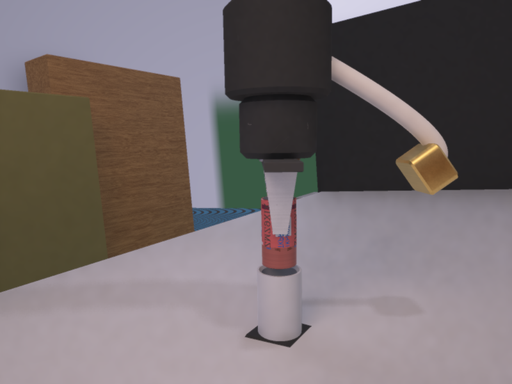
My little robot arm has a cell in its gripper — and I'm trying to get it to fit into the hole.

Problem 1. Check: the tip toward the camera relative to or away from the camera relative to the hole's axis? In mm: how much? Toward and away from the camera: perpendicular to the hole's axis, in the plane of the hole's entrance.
Hard to tell from this view: somewhere between 2 mm toward and 8 mm away. A closer look or another angle would help.
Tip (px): (279, 263)
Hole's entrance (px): (279, 269)
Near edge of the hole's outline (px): (279, 275)
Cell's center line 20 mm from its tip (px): (279, 237)
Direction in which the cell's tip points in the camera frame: [0.02, 0.99, 0.14]
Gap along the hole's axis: 4 mm
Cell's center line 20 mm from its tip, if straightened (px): (279, 237)
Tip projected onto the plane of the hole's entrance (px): (279, 269)
